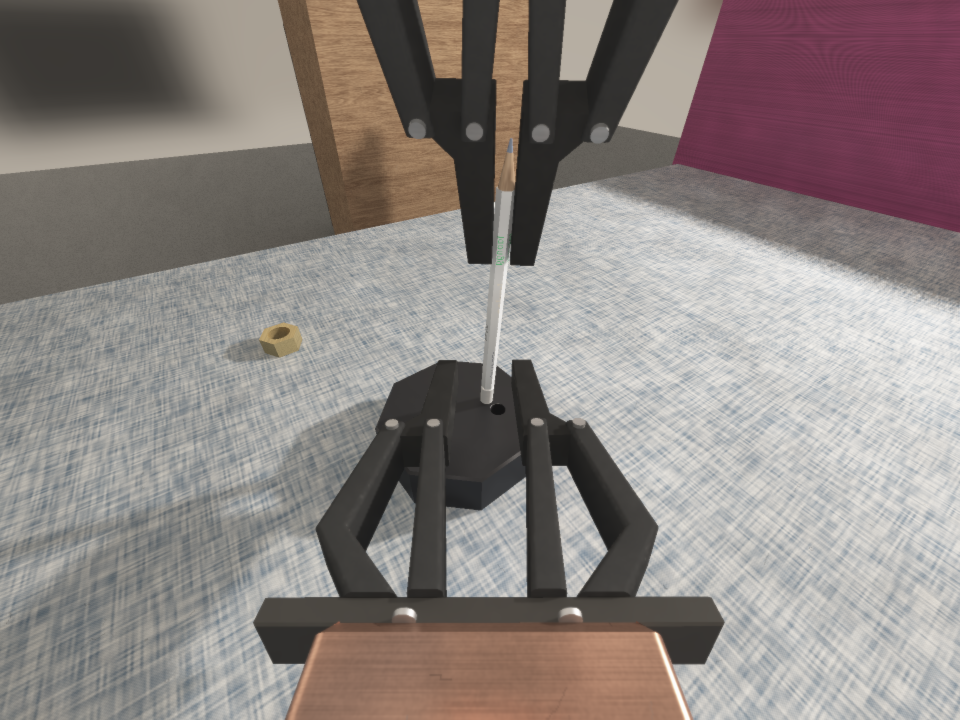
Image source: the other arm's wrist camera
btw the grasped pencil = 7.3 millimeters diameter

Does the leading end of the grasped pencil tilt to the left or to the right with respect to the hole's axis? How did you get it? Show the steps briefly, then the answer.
Leading end at (486, 400)
50 mm back along its center line: (492, 338)
If it were straight, that would be at (488, 331)
The difference has a component of 4.2 px to the right
At about 1.99 px/mm, that's 4.2 / 1.99 = 2.1 mm
Its tail end leans asin(2.1 / 50) = 2° that way, so its leading end points to the left
Answer: Left
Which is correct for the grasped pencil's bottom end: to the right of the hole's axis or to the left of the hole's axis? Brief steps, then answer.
Leading end at (486, 400), hole at (497, 409)
Gap along the axis ≈ 0.4 mm
Pushed straight in, it lands at (486, 400)
Its miss has a component of 11.9 px to the left
Scale that way ≈ 1.7 px/mm
Offset = 11.9 / 1.7 = 7.0 mm
Answer: Left
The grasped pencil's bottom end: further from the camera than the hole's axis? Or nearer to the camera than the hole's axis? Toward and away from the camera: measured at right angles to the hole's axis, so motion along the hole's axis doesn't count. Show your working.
Leading end at (486, 400), hole at (497, 409)
Gap along the axis ≈ 0.4 mm
Pushed straight in, it lands at (486, 400)
Its miss has a component of 7.9 px further from the camera
Scale that way ≈ 1.26 px/mm
Offset = 7.9 / 1.26 = 6.3 mm
Answer: Further
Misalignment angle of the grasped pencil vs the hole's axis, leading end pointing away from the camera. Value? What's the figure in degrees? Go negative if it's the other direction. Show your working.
Leading end at (486, 400)
50 mm back along its center line: (492, 338)
If it were straight, that would be at (488, 331)
The difference has a component of 6.1 px nearer to the camera
At about 1.19 px/mm, that's 6.1 / 1.19 = 5.1 mm
Its tail end leans asin(5.1 / 50) = 6° that way, so its leading end points further from the camera
Answer: 6
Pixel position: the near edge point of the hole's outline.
(497, 414)
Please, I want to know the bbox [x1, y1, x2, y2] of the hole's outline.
[490, 403, 505, 414]
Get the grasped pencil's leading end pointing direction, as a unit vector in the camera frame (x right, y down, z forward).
[-0.05, 0.69, 0.72]
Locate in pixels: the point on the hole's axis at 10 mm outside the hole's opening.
(498, 397)
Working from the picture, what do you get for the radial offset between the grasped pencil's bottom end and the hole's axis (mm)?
9.4
